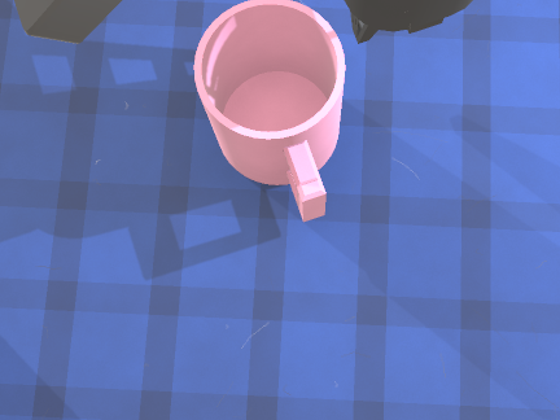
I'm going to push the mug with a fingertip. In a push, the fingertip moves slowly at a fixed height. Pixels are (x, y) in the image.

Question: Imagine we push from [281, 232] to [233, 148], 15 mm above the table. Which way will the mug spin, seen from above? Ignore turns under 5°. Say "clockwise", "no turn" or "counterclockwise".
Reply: clockwise
